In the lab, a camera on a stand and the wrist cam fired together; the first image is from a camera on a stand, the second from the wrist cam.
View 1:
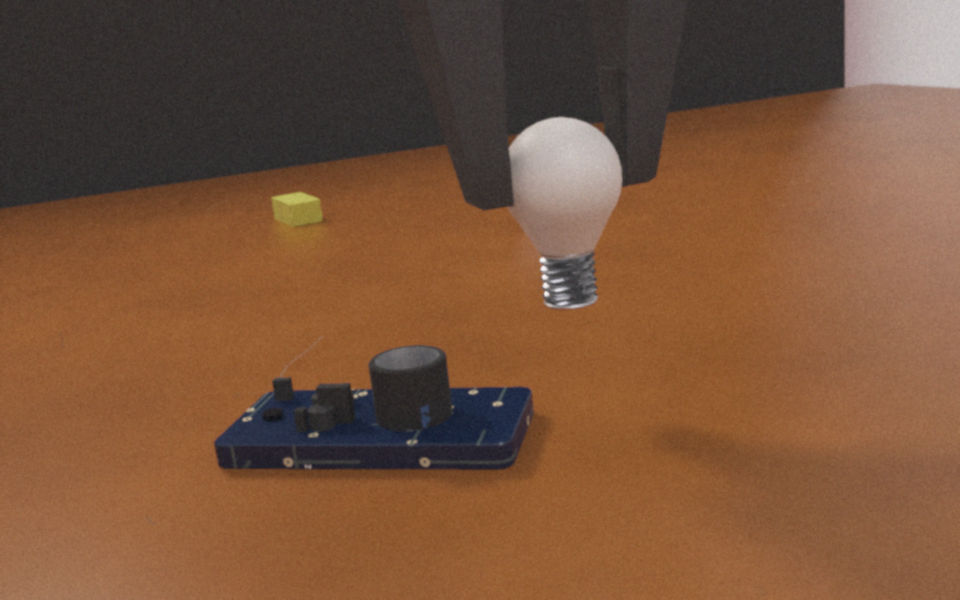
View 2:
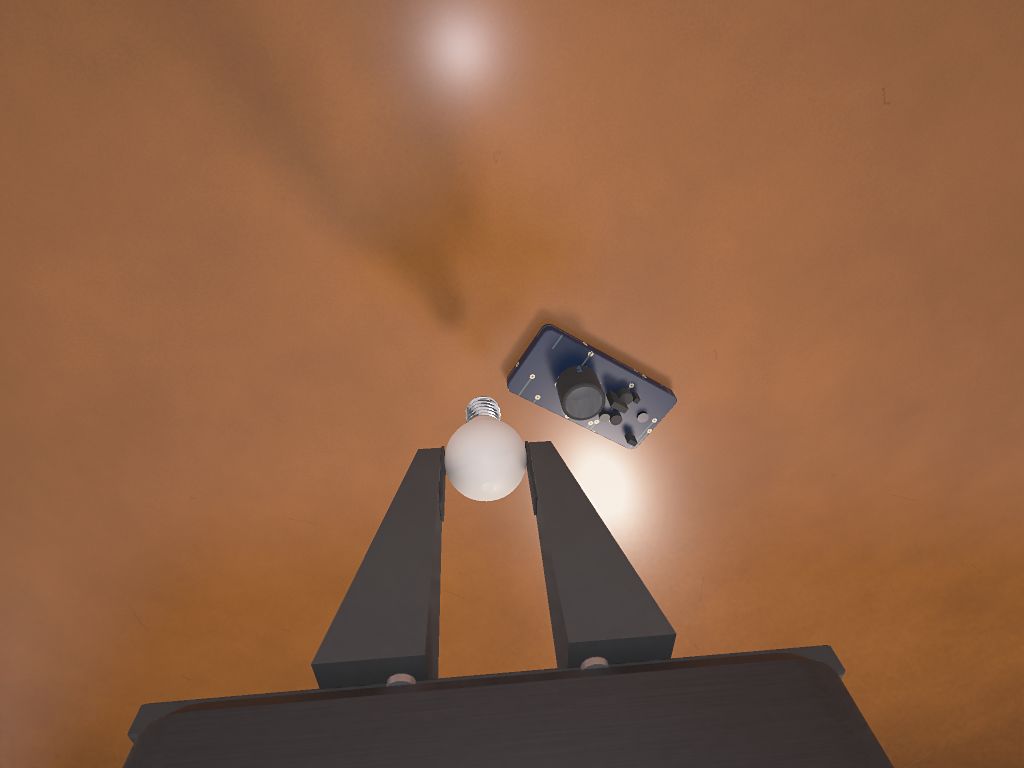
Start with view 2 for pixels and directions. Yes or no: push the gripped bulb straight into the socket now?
No. Move the gripped bulb 35.5 mm right and 9.5 mm farther from the camera. Then guide it straight in.
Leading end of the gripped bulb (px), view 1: [570, 302]
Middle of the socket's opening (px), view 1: [407, 357]
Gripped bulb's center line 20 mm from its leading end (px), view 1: [563, 211]
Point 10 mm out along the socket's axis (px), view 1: [401, 311]
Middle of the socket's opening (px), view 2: [583, 402]
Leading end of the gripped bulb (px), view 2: [482, 409]
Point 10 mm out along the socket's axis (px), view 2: [589, 418]
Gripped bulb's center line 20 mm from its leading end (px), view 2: [484, 445]
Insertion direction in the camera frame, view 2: [-0.08, -0.52, 0.85]
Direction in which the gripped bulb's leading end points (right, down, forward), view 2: [-0.08, -0.52, 0.85]
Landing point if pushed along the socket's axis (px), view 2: [482, 400]
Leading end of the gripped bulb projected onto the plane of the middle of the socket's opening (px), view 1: [572, 326]

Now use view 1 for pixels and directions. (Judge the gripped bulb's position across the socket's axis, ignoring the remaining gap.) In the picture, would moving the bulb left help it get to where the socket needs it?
Yes

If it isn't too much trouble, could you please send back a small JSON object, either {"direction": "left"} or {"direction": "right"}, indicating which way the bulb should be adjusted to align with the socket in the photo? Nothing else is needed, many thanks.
{"direction": "left"}
